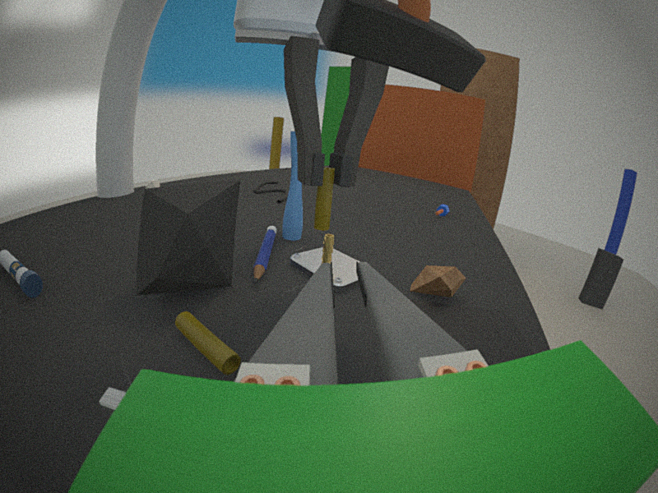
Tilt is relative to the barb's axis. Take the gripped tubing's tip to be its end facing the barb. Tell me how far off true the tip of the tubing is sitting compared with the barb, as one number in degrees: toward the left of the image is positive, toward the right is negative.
-1.7°
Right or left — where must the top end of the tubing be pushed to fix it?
It must be pushed to the right.
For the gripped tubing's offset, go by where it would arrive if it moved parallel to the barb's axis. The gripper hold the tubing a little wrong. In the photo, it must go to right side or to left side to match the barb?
Right side
